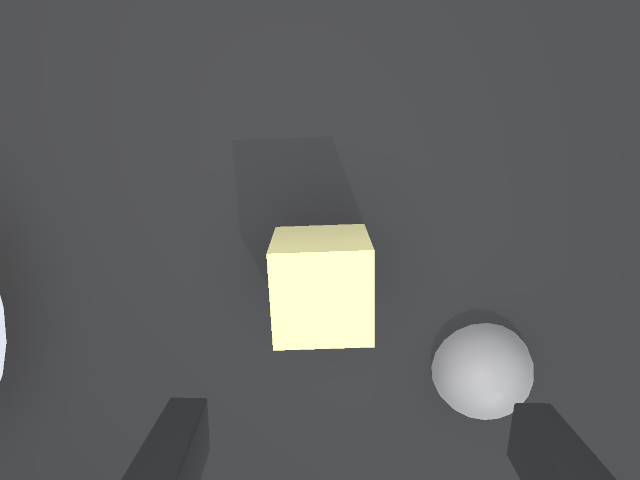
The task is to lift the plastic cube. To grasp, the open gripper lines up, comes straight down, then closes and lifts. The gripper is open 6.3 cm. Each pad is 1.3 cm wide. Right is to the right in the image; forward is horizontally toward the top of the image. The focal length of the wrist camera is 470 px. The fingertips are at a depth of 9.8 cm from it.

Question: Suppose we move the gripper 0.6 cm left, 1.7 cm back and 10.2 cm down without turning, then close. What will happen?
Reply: It's held firmly, and lifts cleanly.
